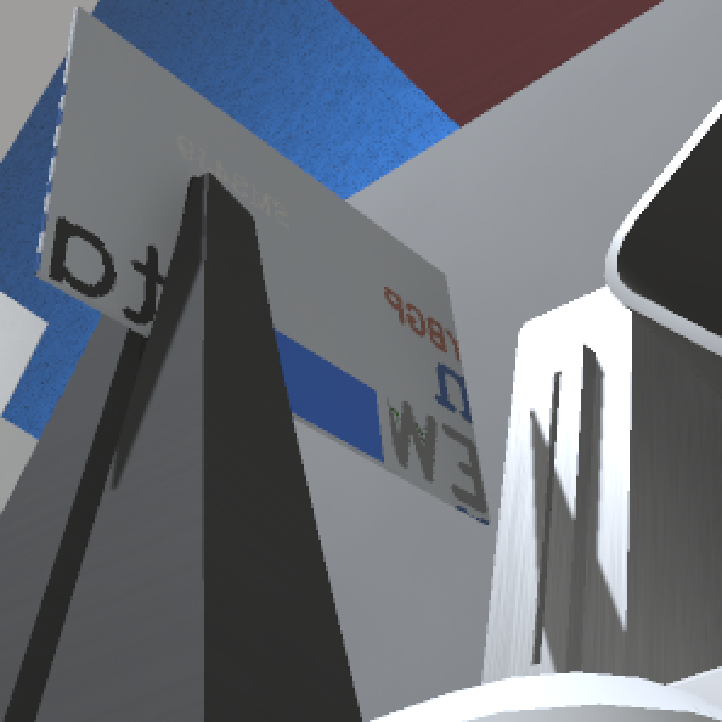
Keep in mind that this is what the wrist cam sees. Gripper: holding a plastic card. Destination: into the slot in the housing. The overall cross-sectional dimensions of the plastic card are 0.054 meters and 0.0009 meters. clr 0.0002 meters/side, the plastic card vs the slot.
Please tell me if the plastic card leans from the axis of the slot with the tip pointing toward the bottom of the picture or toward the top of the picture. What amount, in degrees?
4 degrees up
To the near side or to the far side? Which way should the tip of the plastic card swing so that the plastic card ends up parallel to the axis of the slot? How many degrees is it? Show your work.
Tip at (464, 389)
50 mm back along its center line: (256, 253)
If it were straight, that would be at (255, 220)
The difference has a component of 17.4 px to the near side
At about 2.45 px/mm, that's 17.4 / 2.45 = 7.1 mm
Its back end leans asin(7.1 / 50) = 8° that way, so its tip points to the far side
Final answer: 8 degrees to the near side
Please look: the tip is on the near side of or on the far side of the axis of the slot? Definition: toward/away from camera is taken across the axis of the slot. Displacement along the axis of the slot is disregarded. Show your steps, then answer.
Tip at (464, 389), slot at (547, 504)
Gap along the axis ≈ 12.4 mm
Pushed straight in, it lands at (509, 425)
Its miss has a component of 78.0 px to the far side
Scale that way ≈ 3.74 px/mm
Offset = 78.0 / 3.74 = 20.9 mm
Final answer: far side
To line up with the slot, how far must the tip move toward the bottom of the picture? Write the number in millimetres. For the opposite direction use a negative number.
6.5
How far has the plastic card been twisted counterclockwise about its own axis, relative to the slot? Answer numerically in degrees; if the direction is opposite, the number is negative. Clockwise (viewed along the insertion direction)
11
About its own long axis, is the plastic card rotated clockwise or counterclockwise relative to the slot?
counterclockwise
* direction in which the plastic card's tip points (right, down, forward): [0.66, 0.47, 0.58]
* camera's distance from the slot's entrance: 19.7 cm
